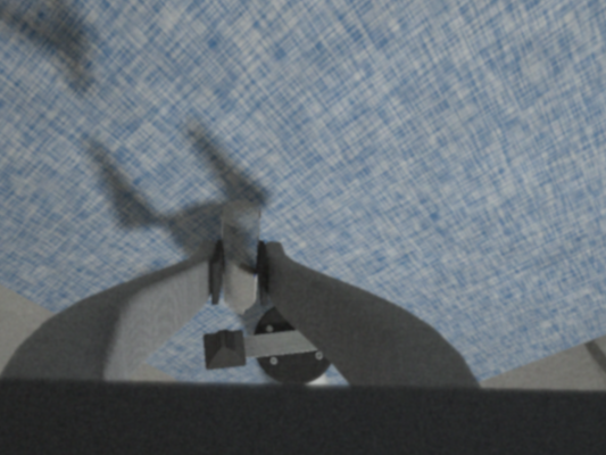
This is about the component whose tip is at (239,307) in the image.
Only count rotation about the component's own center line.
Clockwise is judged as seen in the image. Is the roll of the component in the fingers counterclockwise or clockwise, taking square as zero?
Clockwise
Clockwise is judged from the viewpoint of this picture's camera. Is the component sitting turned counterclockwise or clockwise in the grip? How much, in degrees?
28.0° clockwise
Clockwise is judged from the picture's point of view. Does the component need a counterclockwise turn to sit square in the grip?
Yes
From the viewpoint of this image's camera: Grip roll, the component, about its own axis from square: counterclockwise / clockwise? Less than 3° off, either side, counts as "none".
Clockwise
